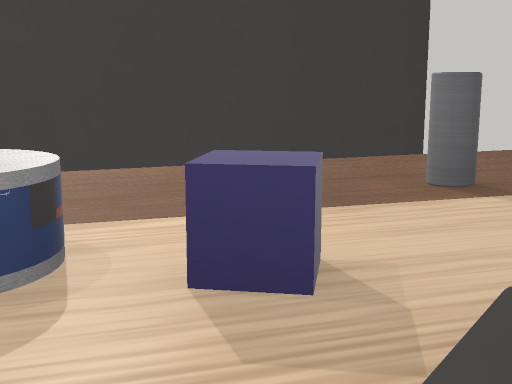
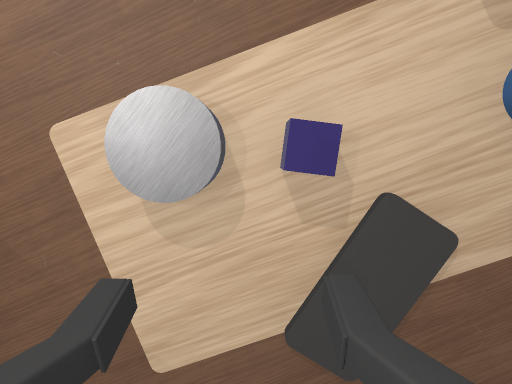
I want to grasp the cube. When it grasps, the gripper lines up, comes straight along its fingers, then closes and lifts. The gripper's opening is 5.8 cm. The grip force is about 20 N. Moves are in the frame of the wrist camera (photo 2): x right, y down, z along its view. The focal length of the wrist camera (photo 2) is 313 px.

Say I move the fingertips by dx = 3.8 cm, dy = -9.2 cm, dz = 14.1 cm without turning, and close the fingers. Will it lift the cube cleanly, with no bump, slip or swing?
No
